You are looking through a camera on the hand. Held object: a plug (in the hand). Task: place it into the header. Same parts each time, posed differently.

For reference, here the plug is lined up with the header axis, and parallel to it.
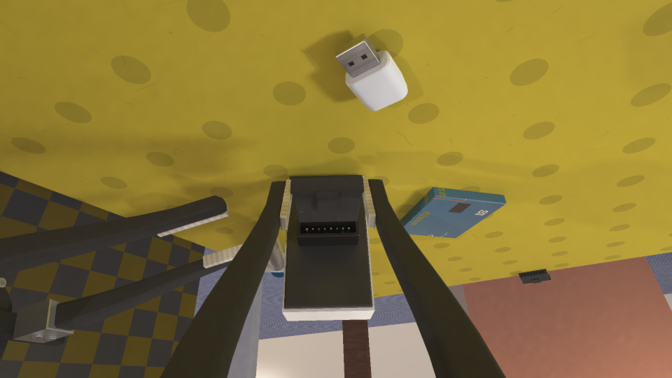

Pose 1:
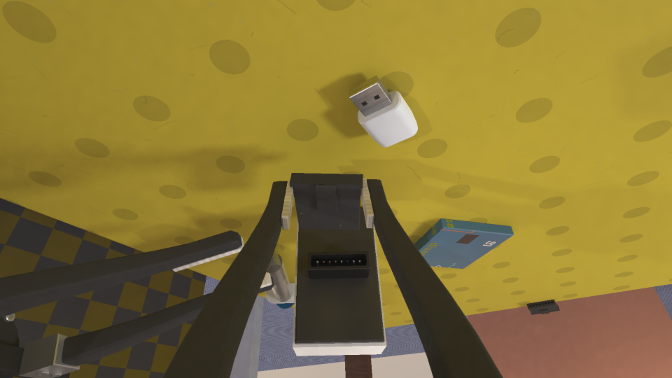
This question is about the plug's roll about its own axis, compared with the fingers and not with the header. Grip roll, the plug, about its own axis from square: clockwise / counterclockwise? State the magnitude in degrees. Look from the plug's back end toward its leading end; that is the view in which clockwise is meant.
clockwise, 5 degrees
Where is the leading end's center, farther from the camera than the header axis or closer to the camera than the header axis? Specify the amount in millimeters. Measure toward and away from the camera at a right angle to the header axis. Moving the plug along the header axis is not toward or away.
farther, 7 mm
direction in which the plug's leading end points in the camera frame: [0.04, 0.69, 0.72]
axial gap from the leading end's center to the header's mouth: 24 mm

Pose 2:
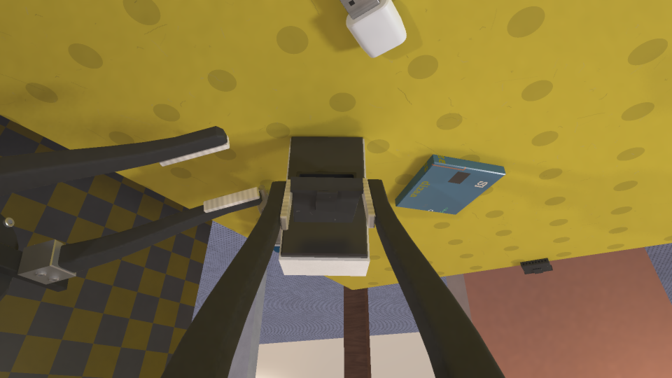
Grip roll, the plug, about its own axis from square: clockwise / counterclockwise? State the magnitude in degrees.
0 degrees
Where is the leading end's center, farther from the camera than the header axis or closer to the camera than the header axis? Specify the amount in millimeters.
closer, 23 mm
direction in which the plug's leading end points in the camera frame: [-0.06, 0.51, 0.86]
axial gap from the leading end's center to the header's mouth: 3 mm

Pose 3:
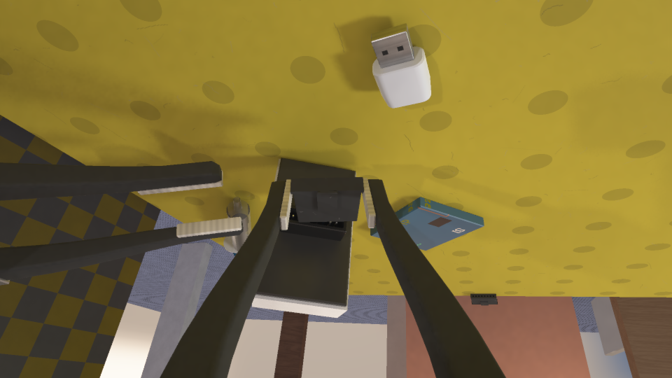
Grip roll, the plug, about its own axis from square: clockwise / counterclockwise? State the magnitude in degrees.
0 degrees
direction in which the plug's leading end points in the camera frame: [0.01, 0.50, 0.87]
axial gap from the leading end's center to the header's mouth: 4 mm

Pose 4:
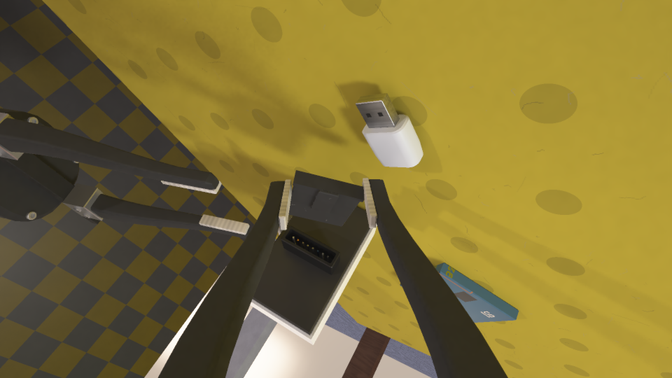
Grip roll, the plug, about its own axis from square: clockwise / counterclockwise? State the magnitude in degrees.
clockwise, 9 degrees
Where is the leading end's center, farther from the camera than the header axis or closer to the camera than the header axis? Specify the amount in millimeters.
farther, 5 mm
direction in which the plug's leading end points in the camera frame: [-0.24, 0.47, 0.85]
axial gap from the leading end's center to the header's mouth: 24 mm

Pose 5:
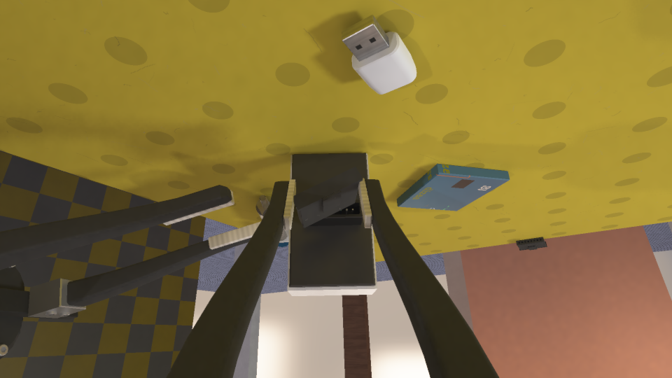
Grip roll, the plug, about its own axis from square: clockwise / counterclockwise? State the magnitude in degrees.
counterclockwise, 26 degrees
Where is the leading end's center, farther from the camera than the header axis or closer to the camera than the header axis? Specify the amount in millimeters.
closer, 4 mm
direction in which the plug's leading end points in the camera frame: [0.00, 0.36, 0.93]
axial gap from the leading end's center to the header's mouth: 8 mm

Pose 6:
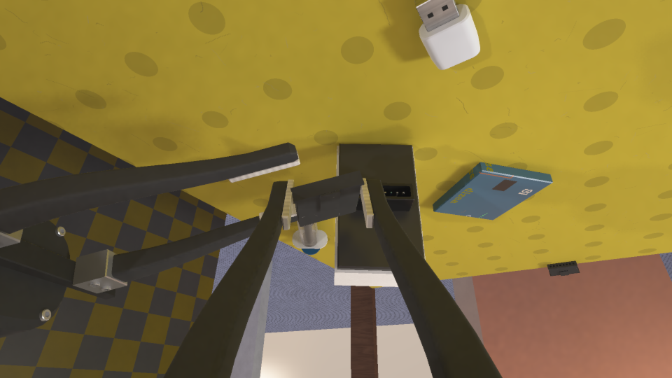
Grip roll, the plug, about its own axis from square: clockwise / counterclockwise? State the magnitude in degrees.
counterclockwise, 16 degrees
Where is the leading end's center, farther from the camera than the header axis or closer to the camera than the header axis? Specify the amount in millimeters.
closer, 19 mm
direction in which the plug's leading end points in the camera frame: [-0.02, 0.45, 0.90]
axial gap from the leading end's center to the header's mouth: 4 mm

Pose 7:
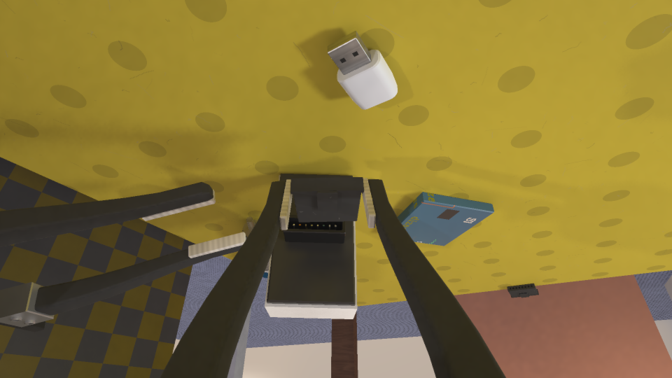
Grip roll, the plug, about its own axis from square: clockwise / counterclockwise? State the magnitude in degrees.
0 degrees
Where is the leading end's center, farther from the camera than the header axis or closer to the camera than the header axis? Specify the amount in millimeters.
closer, 2 mm
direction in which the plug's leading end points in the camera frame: [0.01, 0.50, 0.87]
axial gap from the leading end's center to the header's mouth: 13 mm
